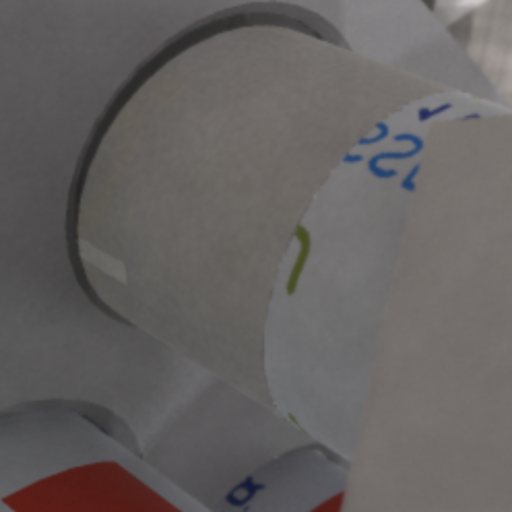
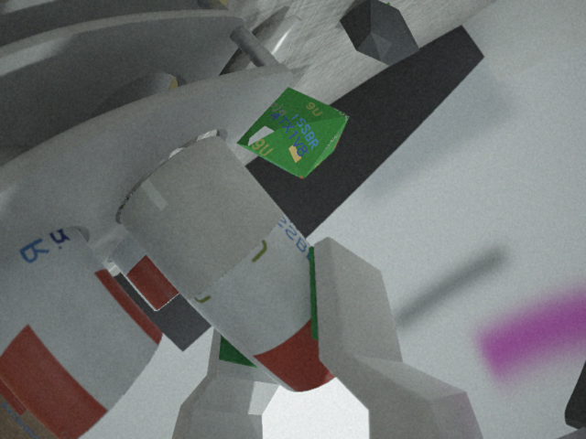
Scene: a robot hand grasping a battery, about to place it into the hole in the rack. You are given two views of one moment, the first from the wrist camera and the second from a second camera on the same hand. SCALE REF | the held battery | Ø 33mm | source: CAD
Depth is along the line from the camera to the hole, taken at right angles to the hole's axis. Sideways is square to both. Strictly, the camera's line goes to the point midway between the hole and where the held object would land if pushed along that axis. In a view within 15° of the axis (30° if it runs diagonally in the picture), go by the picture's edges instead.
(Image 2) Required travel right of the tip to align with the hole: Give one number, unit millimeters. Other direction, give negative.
1
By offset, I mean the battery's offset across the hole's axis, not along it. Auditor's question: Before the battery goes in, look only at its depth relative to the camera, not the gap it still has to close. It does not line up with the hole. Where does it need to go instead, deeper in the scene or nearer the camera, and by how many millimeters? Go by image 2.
Deeper in the scene, 1 mm
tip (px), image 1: (233, 173)
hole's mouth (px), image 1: (240, 165)
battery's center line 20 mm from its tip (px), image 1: (372, 240)
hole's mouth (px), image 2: (172, 177)
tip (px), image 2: (170, 179)
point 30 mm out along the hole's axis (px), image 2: (247, 267)
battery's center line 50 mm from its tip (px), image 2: (296, 321)
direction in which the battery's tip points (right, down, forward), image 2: [-0.63, -0.76, -0.15]
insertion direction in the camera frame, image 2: [-0.62, -0.77, -0.15]
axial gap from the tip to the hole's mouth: 0 mm
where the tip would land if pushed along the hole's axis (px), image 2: (170, 178)
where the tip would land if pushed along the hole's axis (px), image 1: (231, 172)
